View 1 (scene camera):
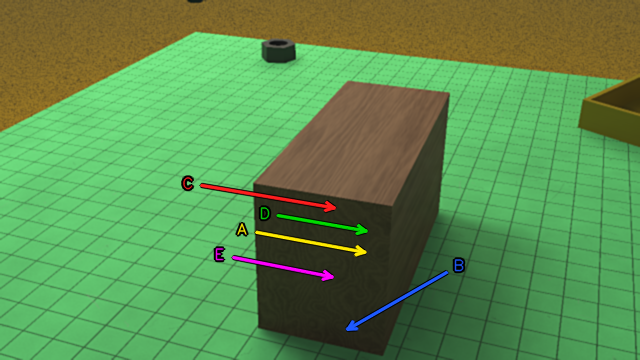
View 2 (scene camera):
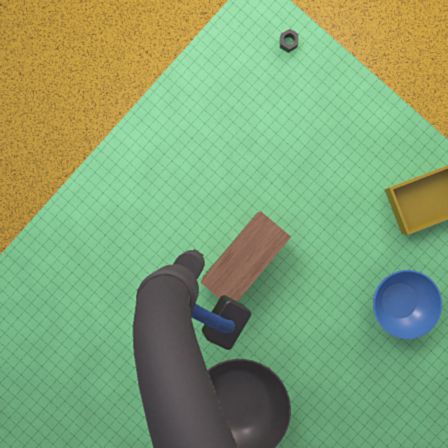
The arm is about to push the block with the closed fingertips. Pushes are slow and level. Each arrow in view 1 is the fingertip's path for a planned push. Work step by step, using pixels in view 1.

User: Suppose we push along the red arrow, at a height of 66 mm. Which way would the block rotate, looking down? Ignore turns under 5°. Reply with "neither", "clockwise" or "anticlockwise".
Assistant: Center of mass: (362, 199)
Path: (201, 185) to (333, 207)
Looking along the push, its line passes 57 mm right of the center of mass.
Pushing on the right turns it counterclockwise.
Answer: anticlockwise
